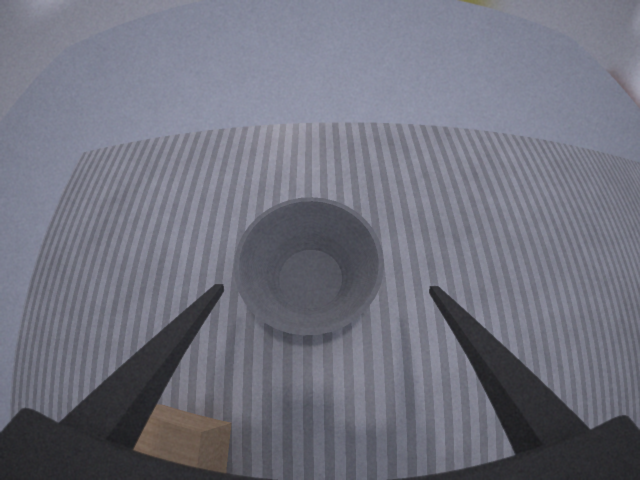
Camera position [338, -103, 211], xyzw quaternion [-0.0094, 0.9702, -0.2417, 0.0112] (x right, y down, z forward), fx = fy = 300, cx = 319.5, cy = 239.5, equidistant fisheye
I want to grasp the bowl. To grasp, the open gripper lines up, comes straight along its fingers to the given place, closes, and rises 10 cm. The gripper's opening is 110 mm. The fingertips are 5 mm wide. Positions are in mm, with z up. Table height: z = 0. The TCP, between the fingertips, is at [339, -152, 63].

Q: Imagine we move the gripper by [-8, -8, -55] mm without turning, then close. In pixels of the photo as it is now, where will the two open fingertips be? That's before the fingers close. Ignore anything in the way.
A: [260, 302] and [415, 303]

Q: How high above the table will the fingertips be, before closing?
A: 8 mm

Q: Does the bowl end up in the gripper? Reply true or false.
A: false

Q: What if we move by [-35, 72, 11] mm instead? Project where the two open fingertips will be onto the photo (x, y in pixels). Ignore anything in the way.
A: [277, 435] and [509, 416]

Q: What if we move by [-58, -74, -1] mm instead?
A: [332, 179] and [488, 186]

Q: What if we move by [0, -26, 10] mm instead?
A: [226, 236] and [428, 237]

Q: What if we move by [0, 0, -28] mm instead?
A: [237, 302] and [415, 304]
